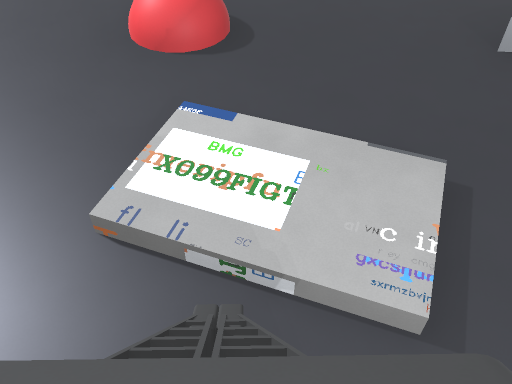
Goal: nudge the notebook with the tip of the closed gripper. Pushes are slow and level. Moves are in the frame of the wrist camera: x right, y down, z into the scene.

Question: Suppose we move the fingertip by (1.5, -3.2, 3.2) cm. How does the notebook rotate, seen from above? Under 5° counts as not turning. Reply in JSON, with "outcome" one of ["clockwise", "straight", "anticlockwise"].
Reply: {"outcome": "straight"}

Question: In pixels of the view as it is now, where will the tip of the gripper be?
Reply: (261, 226)
